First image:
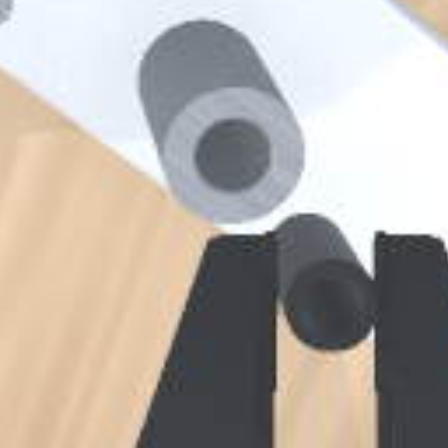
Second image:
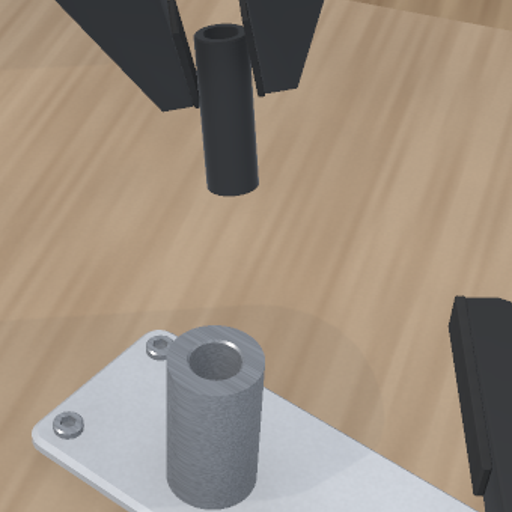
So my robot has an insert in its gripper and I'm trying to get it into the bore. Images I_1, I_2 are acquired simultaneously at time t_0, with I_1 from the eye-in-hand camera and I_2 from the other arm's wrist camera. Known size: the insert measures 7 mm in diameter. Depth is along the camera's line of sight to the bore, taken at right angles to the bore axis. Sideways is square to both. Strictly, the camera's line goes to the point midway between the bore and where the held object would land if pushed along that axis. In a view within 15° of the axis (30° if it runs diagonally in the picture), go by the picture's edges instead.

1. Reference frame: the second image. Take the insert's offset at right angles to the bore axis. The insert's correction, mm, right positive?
-1.4 mm
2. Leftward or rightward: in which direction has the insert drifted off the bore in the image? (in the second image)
Rightward
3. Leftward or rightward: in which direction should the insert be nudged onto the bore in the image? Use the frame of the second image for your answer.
Leftward
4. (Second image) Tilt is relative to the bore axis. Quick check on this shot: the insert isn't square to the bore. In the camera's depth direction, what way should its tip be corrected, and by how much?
Away from the camera, 12°
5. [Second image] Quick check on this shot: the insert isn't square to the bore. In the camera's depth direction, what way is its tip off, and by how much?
Toward the camera, 12°
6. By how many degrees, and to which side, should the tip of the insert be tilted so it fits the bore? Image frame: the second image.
6° to the left
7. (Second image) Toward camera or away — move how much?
2.2 mm toward the camera.
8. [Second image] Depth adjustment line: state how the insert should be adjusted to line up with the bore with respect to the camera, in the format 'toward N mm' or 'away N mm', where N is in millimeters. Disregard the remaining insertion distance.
toward 2.2 mm
